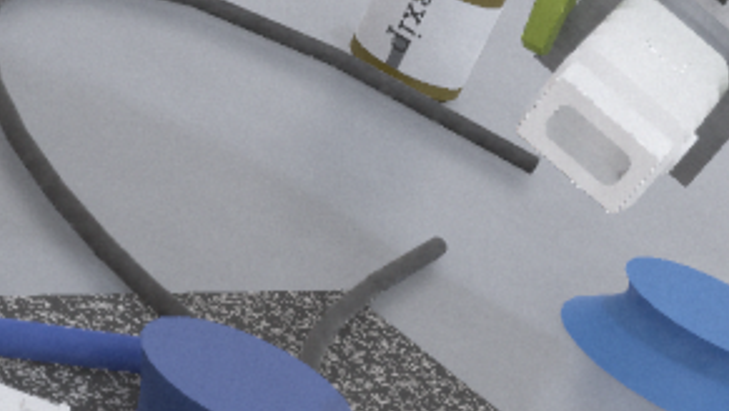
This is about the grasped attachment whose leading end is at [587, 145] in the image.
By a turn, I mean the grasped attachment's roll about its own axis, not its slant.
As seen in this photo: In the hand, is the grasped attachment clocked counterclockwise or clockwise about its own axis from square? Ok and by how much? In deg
Clockwise, 13°

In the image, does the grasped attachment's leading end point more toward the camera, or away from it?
Toward

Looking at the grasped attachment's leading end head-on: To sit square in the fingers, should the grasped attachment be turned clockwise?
No

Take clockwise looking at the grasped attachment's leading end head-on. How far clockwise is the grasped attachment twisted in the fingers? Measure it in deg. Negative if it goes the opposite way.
13
